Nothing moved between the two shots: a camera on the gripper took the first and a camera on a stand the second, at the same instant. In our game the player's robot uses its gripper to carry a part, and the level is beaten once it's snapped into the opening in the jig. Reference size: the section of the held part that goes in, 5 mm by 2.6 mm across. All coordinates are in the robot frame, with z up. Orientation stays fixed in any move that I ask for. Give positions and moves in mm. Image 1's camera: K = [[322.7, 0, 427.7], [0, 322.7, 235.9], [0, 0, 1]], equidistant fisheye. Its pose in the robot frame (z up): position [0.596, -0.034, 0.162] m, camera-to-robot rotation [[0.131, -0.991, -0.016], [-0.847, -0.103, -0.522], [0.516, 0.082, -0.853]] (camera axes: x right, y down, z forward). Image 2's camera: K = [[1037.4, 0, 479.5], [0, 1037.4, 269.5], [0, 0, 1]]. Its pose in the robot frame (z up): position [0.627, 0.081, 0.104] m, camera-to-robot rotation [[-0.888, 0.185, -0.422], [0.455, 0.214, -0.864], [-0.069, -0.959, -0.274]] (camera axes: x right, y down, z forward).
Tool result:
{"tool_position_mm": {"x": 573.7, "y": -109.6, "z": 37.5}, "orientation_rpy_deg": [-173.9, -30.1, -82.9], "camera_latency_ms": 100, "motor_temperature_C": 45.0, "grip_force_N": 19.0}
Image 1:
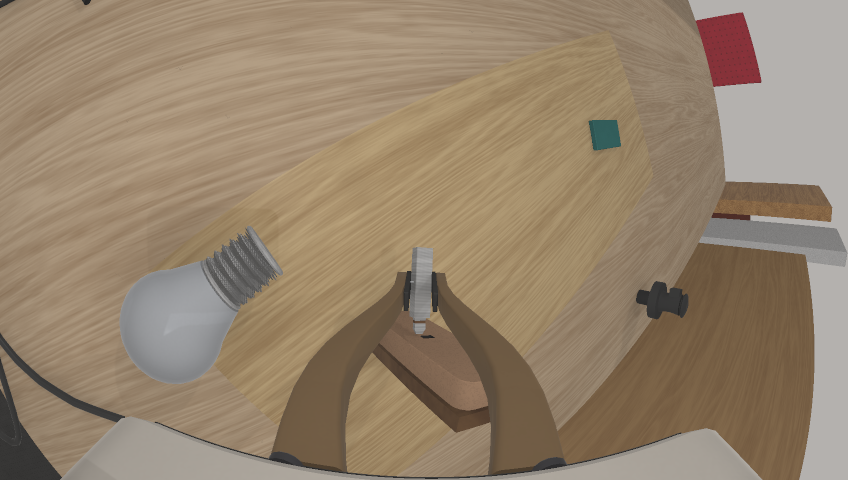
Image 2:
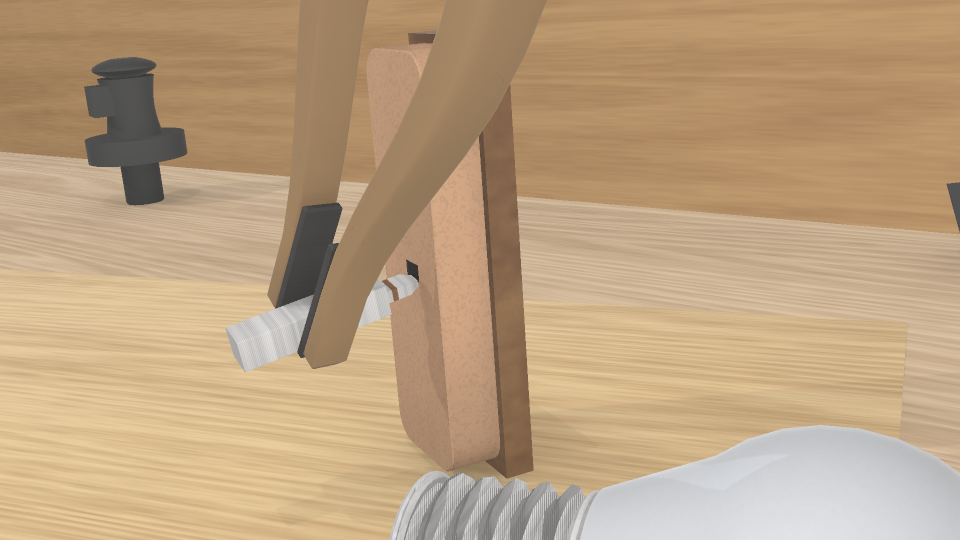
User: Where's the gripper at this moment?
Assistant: {"x": 573.7, "y": -109.6, "z": 37.5}

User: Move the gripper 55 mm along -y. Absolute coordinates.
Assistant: {"x": 573.7, "y": -164.6, "z": 37.5}

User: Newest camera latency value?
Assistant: 100 ms
